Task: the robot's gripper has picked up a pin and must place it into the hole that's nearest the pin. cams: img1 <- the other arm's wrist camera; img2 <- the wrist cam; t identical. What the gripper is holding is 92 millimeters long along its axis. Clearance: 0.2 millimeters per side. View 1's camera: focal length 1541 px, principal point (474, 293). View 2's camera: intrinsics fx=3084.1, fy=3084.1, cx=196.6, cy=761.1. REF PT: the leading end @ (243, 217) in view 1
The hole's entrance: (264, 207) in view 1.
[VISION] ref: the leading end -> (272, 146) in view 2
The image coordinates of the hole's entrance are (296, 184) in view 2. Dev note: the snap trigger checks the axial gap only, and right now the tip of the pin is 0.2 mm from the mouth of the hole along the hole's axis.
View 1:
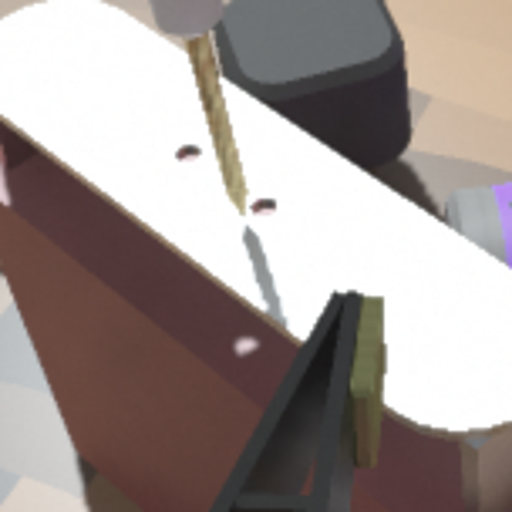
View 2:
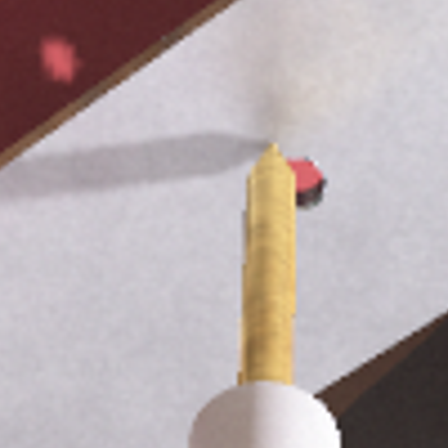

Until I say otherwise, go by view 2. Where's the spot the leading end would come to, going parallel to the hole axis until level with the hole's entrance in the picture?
(272, 145)
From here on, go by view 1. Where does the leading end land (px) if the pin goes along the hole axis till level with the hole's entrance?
(244, 218)
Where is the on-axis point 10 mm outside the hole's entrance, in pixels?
(254, 156)
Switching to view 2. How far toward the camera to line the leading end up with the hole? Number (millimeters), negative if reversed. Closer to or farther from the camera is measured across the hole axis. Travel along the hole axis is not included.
-2.8
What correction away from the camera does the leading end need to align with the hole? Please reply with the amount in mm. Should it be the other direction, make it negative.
+2.8
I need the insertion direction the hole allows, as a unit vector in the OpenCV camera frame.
[0.07, -0.66, 0.74]
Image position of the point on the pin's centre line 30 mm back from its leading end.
(265, 392)
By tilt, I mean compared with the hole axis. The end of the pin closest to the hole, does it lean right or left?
It leans left.
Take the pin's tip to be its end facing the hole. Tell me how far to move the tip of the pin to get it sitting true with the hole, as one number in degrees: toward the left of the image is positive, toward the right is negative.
-2°
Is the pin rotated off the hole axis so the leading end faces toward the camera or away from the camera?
Away
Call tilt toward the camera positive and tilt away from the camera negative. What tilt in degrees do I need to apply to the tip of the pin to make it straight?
+2°
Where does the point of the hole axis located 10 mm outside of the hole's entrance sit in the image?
(289, 266)
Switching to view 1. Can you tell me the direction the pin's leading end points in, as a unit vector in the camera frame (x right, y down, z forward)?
[0.08, 0.67, 0.74]
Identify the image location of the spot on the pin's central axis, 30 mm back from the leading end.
(199, 49)
